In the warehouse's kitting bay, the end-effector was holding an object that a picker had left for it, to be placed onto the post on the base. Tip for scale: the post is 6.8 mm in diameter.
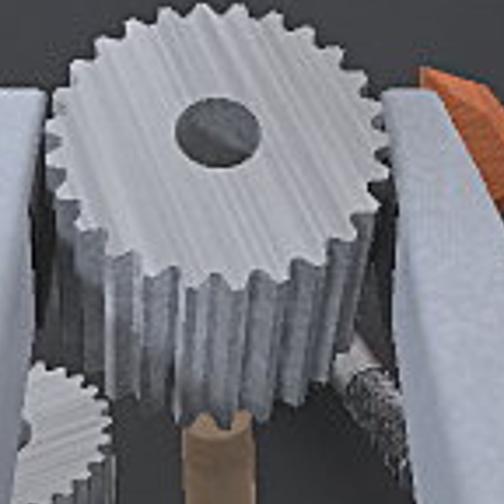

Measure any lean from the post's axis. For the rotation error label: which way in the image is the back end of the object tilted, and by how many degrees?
Right, 4°
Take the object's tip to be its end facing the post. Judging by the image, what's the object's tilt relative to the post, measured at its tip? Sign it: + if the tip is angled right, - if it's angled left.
-4°
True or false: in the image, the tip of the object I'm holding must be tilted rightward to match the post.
True
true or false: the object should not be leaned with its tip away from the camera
true
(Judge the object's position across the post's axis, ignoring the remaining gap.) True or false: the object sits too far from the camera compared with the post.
False
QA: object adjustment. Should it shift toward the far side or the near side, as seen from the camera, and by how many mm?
Far side, 1 mm
